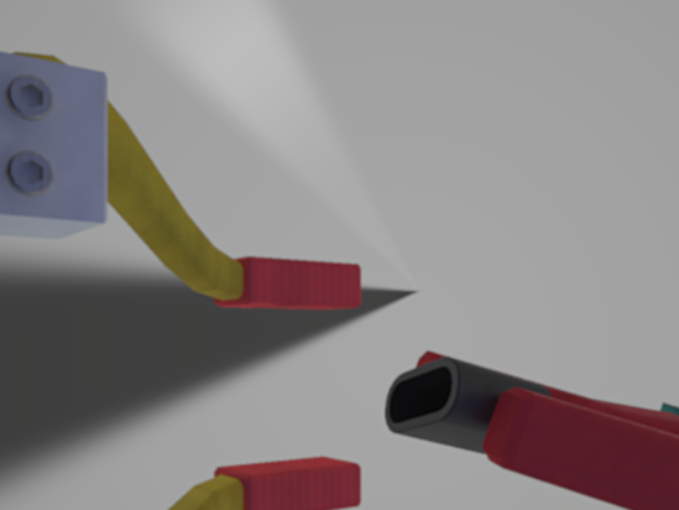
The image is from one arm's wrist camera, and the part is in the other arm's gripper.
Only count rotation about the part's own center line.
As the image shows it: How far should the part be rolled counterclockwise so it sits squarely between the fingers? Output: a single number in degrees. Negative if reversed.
-26.1
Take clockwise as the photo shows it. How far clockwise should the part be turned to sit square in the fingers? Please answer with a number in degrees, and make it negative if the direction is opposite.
26.1
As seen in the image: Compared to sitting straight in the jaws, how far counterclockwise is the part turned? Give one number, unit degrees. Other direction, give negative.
26.1
